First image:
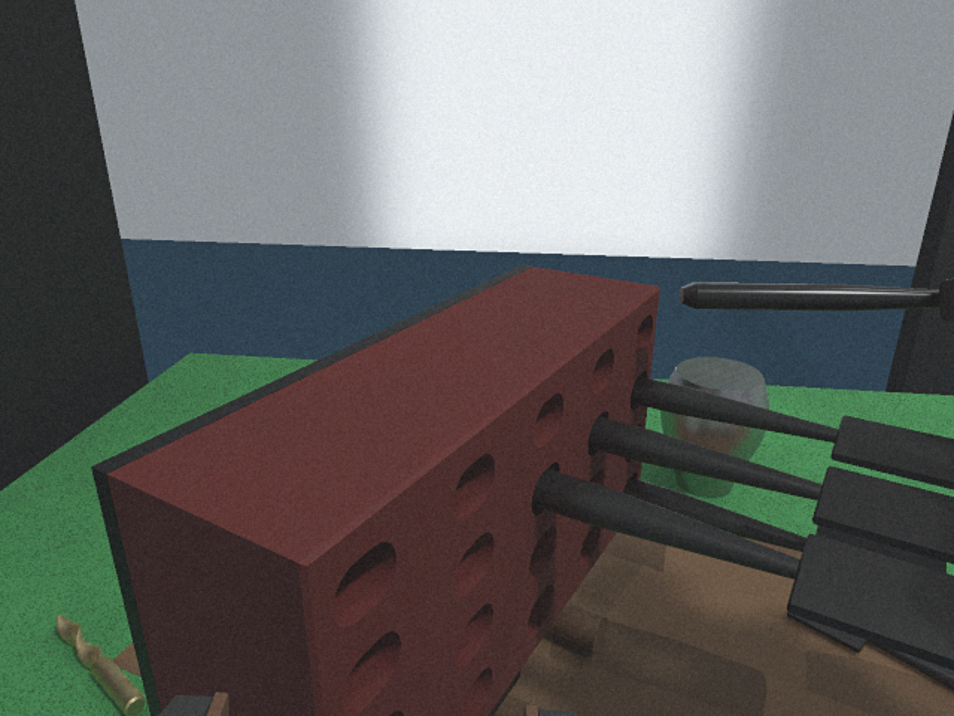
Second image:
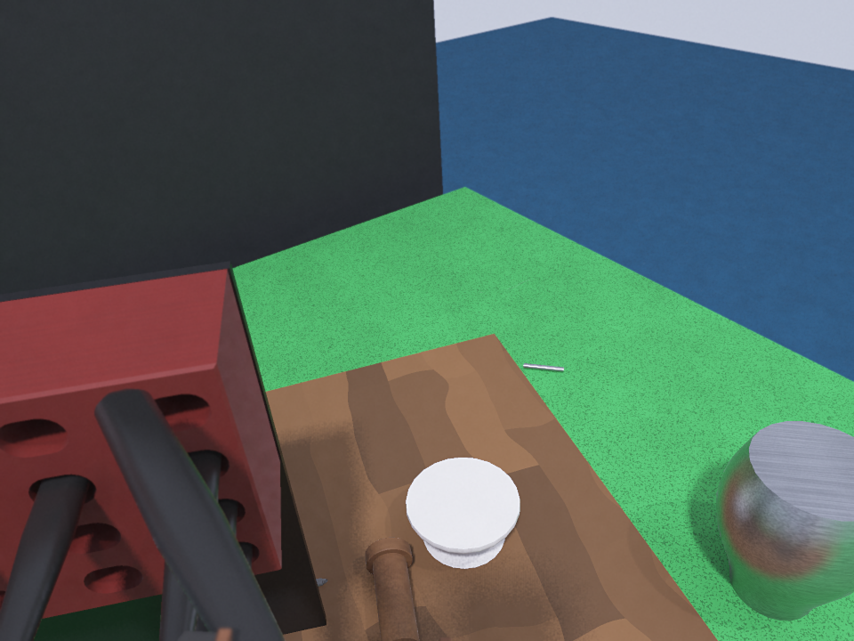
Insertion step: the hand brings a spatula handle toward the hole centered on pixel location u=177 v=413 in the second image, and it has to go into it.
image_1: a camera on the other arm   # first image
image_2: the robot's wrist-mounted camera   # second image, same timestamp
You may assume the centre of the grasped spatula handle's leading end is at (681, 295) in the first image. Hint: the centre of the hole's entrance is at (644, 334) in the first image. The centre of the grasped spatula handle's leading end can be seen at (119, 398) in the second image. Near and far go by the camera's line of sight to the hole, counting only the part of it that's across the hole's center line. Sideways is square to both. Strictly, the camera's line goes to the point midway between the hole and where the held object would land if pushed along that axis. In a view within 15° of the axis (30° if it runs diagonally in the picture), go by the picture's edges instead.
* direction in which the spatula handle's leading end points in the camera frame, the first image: [-0.99, -0.02, 0.10]
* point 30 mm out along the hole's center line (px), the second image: (163, 495)
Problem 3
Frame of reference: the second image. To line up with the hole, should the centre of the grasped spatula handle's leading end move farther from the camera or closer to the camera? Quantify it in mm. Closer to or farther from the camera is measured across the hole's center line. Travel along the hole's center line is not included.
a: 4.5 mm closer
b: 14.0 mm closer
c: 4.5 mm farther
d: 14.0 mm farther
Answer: d
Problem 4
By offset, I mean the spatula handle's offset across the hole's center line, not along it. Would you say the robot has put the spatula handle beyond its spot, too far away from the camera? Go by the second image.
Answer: No
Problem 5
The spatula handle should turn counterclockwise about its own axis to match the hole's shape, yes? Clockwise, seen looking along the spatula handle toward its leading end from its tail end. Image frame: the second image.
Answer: yes
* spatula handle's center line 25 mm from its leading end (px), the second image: (150, 455)
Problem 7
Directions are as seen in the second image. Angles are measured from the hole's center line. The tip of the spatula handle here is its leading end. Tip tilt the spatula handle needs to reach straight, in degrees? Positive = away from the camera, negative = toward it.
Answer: -13°
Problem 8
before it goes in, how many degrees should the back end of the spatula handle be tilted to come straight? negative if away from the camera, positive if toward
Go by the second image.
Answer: -13°
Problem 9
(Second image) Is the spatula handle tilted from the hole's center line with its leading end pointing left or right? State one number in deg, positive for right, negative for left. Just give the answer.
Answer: -23
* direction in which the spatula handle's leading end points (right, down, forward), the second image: [-0.60, -0.42, 0.68]
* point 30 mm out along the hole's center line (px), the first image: (729, 351)
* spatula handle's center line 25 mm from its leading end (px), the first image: (759, 296)
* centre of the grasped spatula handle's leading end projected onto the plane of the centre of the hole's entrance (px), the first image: (642, 289)
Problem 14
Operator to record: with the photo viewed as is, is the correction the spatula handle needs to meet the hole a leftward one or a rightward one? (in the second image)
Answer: Rightward
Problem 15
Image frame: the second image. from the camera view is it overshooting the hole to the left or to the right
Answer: to the left
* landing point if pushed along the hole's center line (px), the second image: (129, 365)
